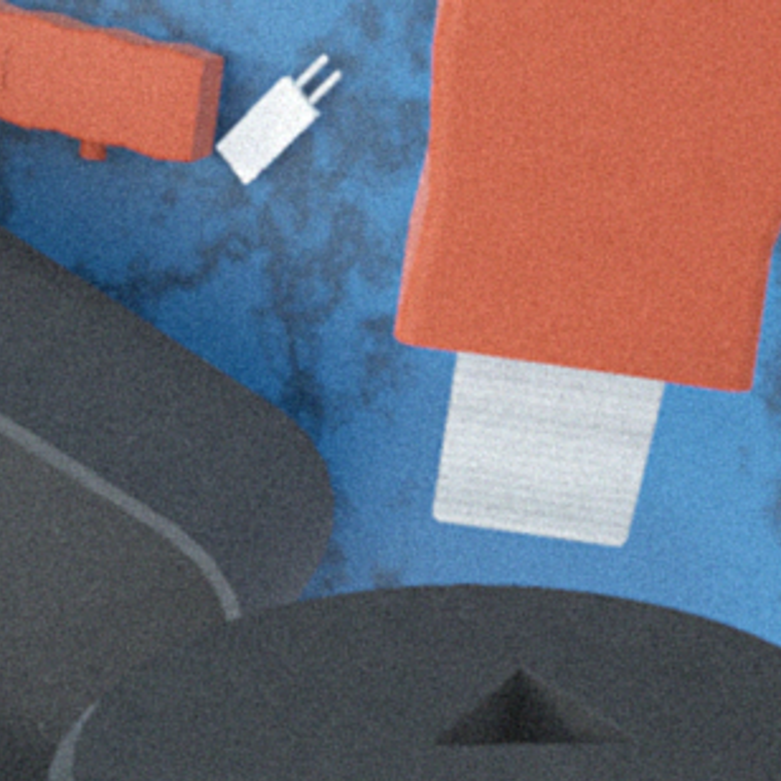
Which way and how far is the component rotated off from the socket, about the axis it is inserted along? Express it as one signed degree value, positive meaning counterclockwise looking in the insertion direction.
-4°
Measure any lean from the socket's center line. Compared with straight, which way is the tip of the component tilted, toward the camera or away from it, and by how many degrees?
Away from the camera, 7°
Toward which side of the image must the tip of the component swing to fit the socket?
Right
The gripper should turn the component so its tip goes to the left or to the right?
So the tip goes to the right.
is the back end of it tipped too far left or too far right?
right
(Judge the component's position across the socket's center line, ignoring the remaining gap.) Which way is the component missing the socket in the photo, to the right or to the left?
It's missing it to the left.
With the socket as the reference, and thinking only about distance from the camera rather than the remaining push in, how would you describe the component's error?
Further from the camera than the target
